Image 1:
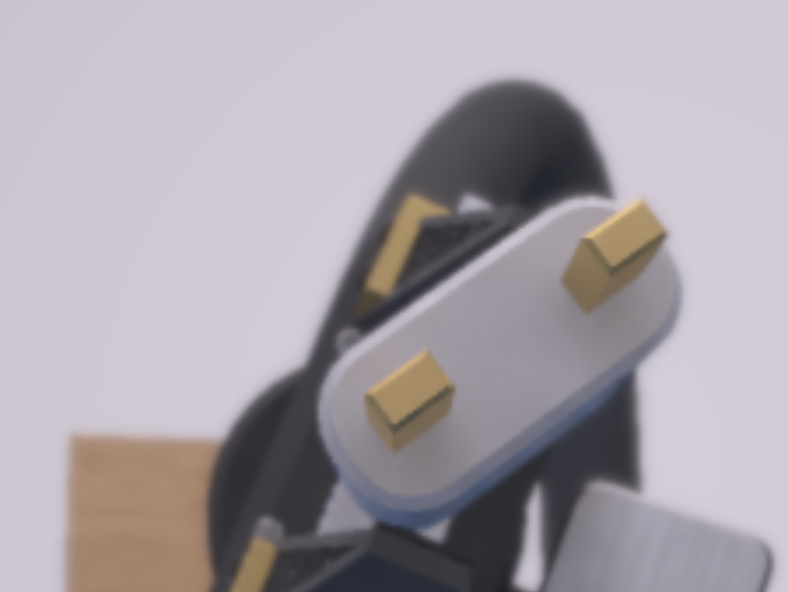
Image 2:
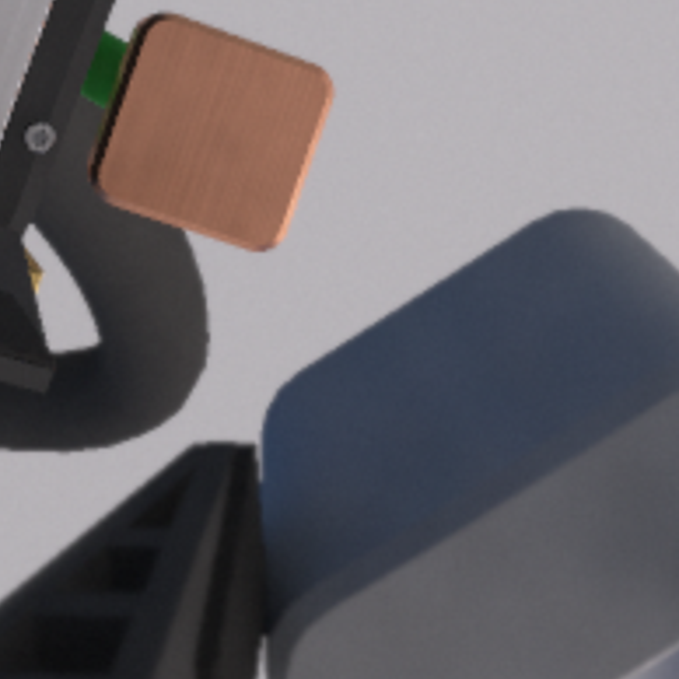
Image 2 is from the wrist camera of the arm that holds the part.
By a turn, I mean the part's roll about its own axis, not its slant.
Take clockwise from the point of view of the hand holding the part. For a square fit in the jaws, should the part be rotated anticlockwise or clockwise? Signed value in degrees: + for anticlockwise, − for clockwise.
-30.9
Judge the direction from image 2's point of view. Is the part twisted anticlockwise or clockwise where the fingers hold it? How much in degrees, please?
30.9° anticlockwise
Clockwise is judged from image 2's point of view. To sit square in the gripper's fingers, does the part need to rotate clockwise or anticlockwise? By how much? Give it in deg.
30.9° clockwise
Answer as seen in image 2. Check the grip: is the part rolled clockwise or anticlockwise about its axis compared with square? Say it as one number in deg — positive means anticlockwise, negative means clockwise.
+30.9
